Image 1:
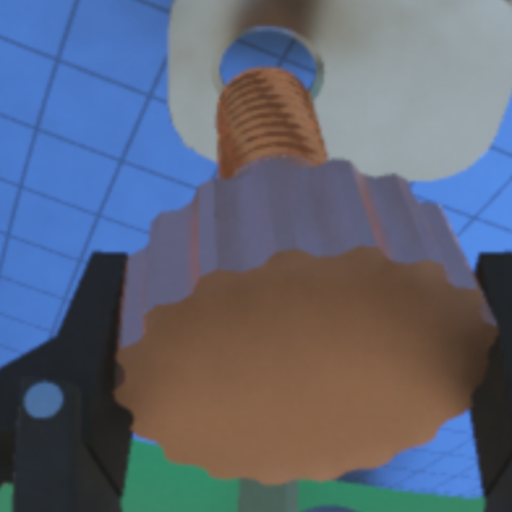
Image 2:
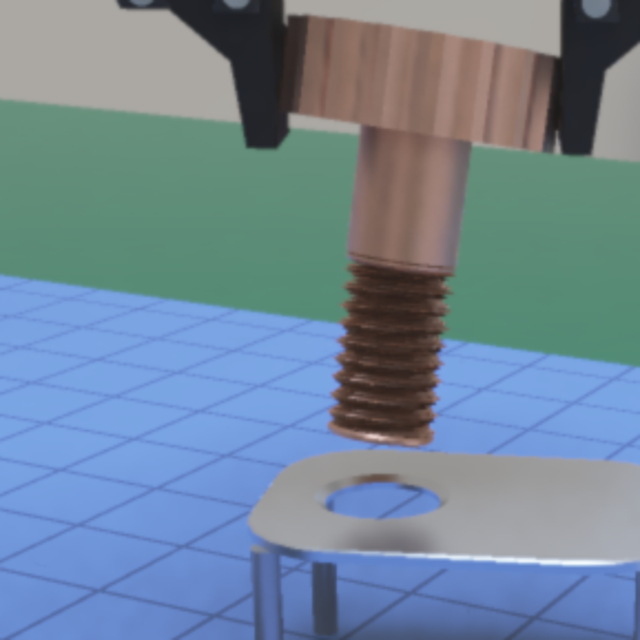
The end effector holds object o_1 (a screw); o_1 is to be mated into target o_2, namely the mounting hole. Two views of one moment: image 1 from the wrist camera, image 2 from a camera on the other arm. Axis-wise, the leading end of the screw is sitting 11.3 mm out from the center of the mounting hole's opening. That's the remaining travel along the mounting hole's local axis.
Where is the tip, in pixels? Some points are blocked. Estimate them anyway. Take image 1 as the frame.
(263, 107)

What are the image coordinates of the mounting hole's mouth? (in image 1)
(267, 74)

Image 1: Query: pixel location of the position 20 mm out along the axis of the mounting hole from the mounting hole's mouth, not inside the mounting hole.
(263, 135)

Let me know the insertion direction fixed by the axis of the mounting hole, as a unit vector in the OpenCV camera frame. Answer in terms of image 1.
[0.00, -0.63, 0.78]

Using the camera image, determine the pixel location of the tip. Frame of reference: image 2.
(380, 436)

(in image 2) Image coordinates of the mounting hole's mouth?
(382, 495)

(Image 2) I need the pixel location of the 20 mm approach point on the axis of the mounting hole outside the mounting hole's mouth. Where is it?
(380, 389)

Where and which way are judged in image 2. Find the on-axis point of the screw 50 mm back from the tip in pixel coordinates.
(414, 153)

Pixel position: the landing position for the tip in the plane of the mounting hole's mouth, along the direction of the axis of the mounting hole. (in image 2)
(381, 495)

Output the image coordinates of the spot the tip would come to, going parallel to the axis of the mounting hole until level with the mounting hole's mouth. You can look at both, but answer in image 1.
(266, 75)

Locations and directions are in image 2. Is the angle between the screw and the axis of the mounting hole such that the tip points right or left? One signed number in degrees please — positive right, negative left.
-8

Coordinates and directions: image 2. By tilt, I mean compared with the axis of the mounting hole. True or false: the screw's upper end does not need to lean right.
true

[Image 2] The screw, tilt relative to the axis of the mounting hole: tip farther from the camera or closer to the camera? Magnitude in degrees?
closer, 8 degrees

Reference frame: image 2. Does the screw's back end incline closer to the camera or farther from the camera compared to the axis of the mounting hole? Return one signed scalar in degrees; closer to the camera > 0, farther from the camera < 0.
-8

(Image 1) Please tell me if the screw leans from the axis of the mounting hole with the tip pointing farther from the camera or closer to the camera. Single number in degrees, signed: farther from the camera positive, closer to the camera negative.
9

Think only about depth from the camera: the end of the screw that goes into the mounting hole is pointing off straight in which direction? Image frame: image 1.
Away from the camera
